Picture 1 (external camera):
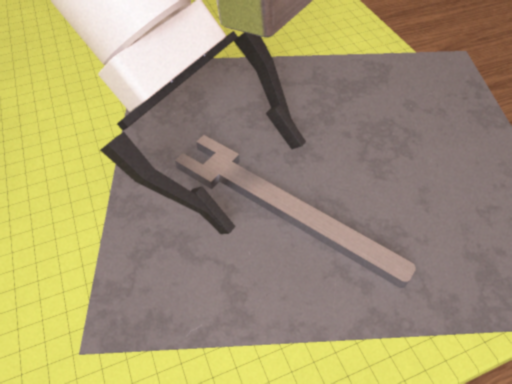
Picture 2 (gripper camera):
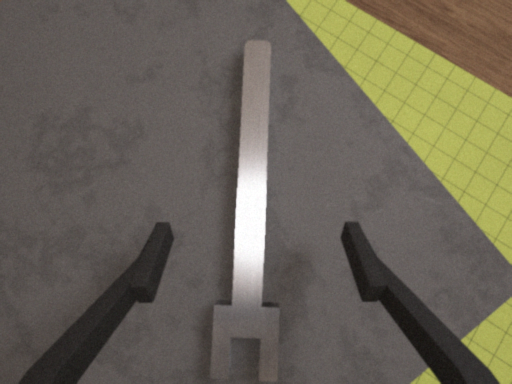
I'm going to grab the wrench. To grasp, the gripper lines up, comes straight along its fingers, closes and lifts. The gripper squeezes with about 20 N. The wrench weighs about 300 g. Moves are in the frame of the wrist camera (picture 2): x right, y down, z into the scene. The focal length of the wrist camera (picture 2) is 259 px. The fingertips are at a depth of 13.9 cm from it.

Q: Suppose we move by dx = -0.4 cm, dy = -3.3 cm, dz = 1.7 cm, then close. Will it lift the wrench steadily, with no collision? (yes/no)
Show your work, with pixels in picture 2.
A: Open fingertips: [174, 171] and [326, 170]
Their height above the table: 1.1 cm
Way in: clear.
The fingers overlap it by 0.4 cm from their tips.
Width at the pads: 1.6 cm
Once gripped, the pads press on it head-on.
Weight: about 300 g
Center of mass: [250, 213]
The pads can hold that.
Answer: yes

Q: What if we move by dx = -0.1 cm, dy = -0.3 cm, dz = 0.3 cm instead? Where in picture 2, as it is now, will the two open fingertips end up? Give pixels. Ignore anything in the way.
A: [172, 223] and [338, 222]
